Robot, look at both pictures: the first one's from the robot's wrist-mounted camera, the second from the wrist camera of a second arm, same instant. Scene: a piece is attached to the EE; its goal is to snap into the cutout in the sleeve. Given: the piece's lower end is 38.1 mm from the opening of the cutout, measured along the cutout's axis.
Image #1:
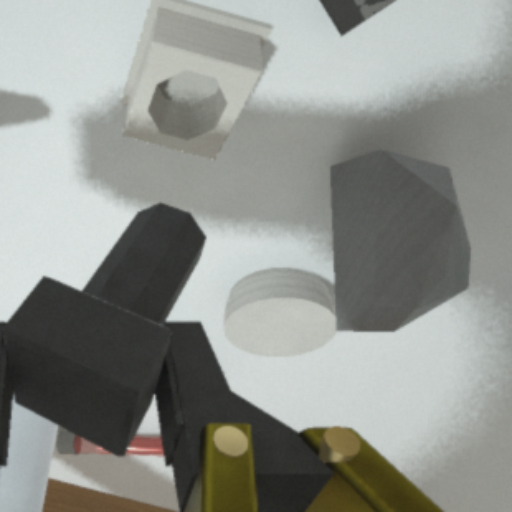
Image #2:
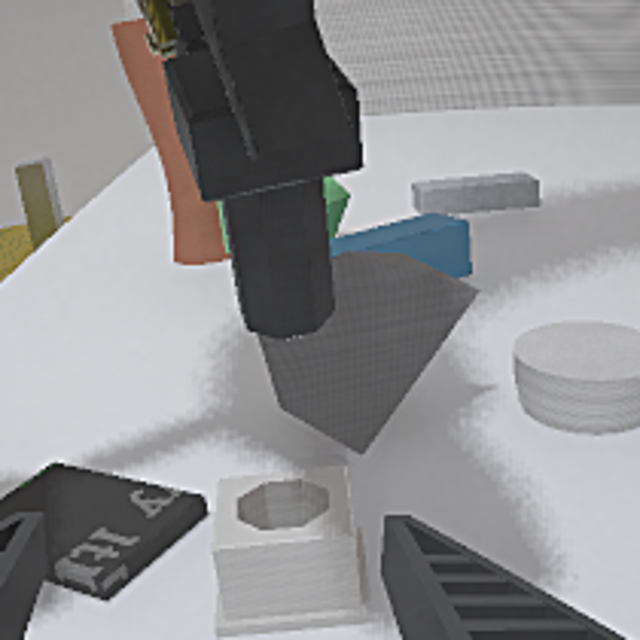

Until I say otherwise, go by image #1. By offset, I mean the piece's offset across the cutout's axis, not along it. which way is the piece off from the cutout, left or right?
left
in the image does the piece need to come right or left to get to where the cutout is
right
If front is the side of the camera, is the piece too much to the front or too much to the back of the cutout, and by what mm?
Too much to the back, 5 mm.
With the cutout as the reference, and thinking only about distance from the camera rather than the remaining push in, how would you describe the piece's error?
Further from the camera than the target
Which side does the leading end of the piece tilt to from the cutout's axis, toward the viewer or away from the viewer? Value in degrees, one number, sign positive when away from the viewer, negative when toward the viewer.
5
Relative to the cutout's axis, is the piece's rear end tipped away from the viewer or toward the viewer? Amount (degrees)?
toward, 5°
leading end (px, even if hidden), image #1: (169, 234)
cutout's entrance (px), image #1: (186, 107)
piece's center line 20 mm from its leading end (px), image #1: (130, 297)
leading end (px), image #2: (287, 310)
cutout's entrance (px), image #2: (282, 503)
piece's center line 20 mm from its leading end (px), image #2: (274, 213)
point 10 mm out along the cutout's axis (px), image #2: (276, 457)
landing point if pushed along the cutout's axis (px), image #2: (311, 500)
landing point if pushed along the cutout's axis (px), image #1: (179, 125)
